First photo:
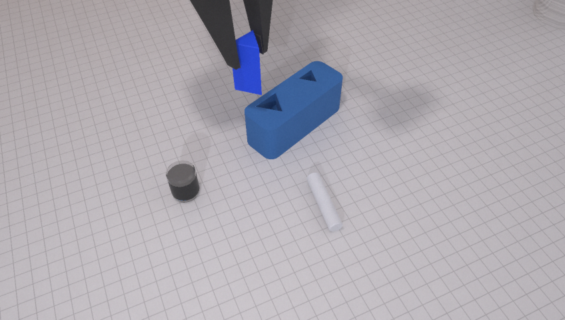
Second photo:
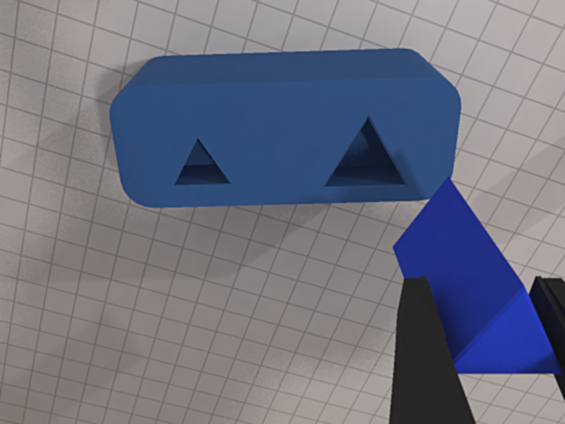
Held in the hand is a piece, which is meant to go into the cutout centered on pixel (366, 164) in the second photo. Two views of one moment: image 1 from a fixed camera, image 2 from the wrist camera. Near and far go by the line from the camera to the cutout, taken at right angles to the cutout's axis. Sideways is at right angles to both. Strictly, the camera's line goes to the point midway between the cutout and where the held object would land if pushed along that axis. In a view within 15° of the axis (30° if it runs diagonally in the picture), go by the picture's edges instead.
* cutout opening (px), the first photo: x=271, y=103
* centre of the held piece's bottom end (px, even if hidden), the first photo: x=251, y=87
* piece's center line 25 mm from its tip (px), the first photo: x=249, y=67
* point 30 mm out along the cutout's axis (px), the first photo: x=270, y=81
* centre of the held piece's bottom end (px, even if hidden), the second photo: x=439, y=223
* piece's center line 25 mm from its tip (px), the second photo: x=464, y=267
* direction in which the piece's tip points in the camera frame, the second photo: [0.00, -0.47, 0.88]
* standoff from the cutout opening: 2.9 cm
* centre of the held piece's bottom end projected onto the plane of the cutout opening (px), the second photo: x=418, y=184
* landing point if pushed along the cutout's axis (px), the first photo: x=252, y=108
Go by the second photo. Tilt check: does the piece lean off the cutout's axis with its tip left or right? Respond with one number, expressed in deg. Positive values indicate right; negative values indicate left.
0
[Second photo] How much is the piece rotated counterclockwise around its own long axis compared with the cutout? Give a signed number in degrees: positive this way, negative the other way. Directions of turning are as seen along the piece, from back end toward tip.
-2
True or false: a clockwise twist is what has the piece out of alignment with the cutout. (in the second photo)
True
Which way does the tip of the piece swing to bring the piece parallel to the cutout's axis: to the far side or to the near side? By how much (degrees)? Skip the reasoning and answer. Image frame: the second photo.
0°
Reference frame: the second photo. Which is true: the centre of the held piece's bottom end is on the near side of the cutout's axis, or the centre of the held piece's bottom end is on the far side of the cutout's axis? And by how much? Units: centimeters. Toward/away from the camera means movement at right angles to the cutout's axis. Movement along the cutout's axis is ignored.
far side, 1.5 cm
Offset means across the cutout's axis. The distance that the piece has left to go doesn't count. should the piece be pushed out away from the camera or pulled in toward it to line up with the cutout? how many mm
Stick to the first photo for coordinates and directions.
pushed out away from the camera, 6 mm
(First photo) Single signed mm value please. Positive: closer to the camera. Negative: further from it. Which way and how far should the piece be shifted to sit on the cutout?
-6
